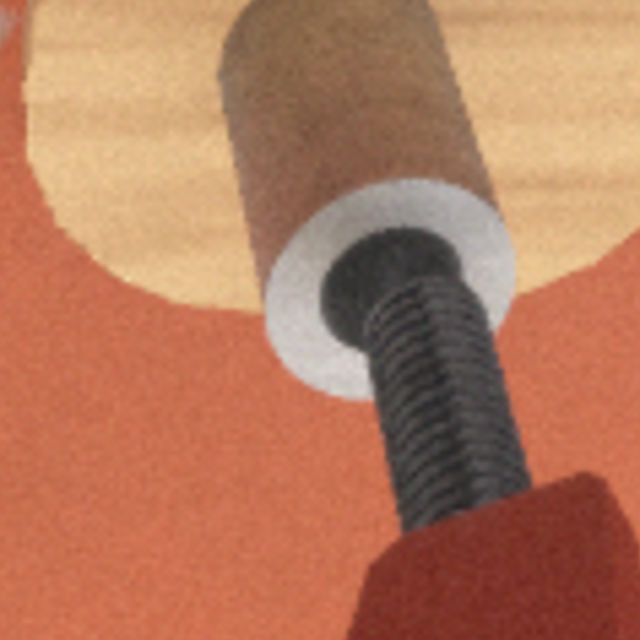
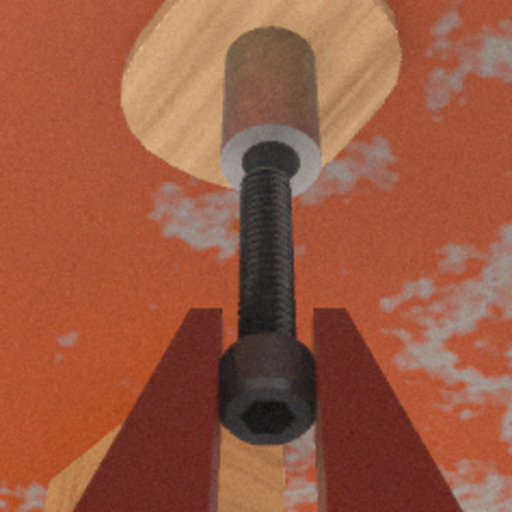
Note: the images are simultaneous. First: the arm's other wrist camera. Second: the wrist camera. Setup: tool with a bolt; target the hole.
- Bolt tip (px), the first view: [424, 325]
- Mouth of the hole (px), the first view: [392, 290]
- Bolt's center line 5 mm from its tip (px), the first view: [447, 422]
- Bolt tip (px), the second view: [265, 184]
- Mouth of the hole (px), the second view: [271, 163]
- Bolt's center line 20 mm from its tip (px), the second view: [267, 371]
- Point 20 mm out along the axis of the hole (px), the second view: [272, 348]
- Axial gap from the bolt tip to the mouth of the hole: 1.9 mm
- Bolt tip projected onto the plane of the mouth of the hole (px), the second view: [265, 168]
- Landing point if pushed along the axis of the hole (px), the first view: [414, 290]
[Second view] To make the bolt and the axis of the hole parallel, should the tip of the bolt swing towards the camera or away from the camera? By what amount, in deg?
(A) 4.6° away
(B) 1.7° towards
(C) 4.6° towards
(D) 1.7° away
B
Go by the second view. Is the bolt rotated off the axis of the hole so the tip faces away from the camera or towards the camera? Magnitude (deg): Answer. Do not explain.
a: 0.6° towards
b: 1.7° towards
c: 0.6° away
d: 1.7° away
d
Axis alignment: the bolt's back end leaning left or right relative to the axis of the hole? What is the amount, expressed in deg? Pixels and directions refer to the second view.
Right, 0.4°
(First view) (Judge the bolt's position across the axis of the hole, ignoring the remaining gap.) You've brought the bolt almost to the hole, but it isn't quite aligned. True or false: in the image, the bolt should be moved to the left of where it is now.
True
